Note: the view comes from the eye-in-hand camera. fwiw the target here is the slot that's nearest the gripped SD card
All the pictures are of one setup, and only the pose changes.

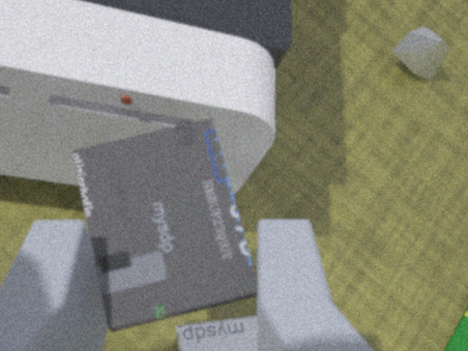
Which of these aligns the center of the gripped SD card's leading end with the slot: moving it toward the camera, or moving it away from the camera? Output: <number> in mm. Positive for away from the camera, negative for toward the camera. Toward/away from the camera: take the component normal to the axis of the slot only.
4
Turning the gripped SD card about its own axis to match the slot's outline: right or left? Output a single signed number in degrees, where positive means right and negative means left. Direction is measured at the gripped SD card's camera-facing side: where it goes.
19
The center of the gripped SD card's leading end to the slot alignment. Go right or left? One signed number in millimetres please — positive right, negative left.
-4
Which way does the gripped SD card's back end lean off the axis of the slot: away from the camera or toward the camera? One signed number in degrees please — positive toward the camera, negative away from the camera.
5
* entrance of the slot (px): (123, 112)

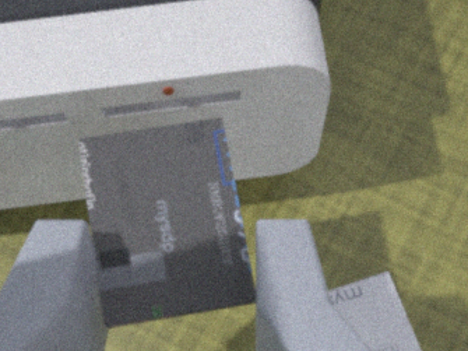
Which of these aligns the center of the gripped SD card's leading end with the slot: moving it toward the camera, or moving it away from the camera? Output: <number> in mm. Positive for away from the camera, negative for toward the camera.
5
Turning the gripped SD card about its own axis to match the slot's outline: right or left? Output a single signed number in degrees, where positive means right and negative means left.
-2
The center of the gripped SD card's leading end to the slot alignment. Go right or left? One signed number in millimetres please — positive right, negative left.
4
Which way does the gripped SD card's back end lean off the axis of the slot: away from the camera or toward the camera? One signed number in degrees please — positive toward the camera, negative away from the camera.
-2
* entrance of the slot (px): (171, 104)

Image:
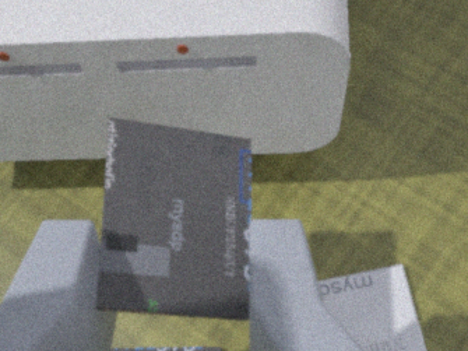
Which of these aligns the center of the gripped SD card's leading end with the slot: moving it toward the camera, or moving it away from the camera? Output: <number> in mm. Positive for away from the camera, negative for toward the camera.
2
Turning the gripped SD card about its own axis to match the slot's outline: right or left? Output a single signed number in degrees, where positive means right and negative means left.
-19
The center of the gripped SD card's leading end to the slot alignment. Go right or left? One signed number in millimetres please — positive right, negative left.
1
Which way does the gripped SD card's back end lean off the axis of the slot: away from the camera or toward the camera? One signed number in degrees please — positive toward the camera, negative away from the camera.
0
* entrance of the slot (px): (186, 64)

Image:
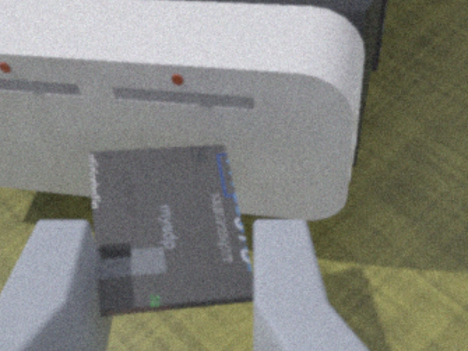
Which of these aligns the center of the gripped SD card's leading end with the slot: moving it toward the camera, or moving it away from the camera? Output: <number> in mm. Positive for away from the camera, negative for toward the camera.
-8
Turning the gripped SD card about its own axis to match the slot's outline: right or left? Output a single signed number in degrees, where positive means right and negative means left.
-12
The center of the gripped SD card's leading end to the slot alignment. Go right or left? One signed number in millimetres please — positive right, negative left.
1
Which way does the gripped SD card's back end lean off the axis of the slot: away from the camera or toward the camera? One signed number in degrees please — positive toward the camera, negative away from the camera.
10
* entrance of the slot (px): (182, 98)

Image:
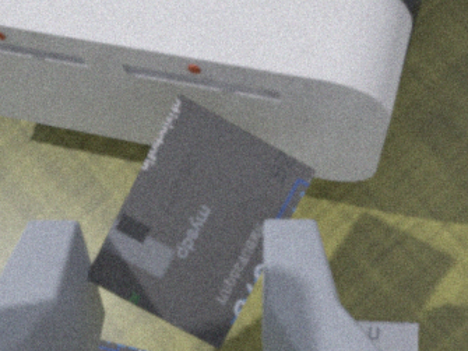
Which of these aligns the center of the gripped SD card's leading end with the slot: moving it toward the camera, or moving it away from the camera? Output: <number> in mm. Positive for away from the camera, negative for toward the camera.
-1
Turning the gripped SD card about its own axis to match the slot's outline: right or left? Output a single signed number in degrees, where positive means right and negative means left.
-13
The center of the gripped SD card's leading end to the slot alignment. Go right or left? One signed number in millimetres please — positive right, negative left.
-9
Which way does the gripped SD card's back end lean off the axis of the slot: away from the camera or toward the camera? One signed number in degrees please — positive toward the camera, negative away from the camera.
-12
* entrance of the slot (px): (200, 82)

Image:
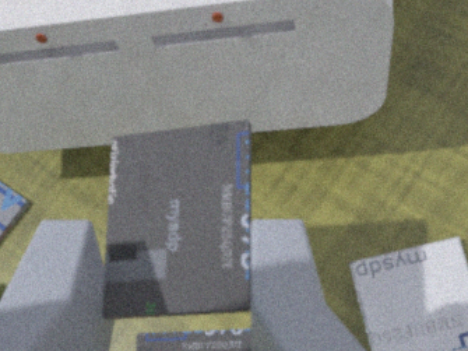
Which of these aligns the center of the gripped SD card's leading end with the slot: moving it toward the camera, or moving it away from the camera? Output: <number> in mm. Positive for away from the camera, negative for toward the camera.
-2
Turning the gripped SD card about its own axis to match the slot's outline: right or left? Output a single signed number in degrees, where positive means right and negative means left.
4
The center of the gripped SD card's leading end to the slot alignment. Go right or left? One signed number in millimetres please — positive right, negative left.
7
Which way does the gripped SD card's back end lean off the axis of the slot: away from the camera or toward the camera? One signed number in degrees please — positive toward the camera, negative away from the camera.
0
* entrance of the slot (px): (222, 34)

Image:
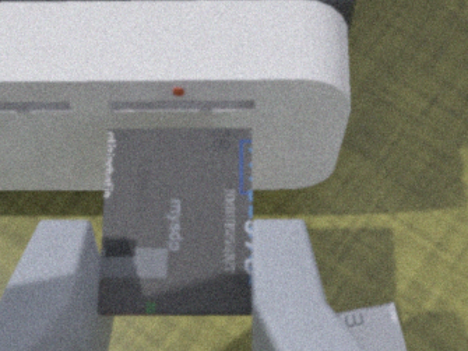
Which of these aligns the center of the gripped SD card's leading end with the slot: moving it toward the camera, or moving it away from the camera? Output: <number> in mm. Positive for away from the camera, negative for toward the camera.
0
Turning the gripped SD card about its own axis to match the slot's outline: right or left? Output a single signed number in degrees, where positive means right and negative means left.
0
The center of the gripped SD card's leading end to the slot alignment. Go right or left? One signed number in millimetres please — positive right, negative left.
0
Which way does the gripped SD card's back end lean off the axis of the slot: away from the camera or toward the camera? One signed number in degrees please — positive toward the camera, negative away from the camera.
0
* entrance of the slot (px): (181, 106)

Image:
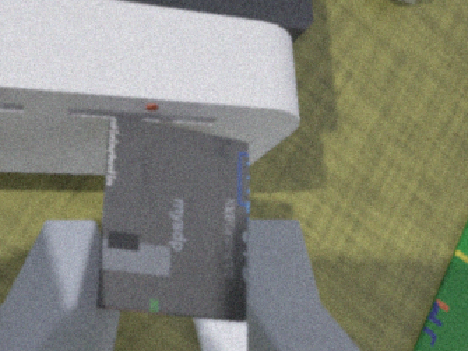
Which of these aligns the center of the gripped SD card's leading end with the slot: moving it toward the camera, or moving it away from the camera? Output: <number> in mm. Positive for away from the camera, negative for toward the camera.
-1
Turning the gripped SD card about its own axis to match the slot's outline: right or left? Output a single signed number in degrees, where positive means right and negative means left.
1
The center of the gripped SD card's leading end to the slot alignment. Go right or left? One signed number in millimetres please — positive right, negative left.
-6
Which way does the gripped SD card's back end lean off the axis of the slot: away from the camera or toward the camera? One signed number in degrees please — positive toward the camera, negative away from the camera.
10
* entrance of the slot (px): (145, 116)
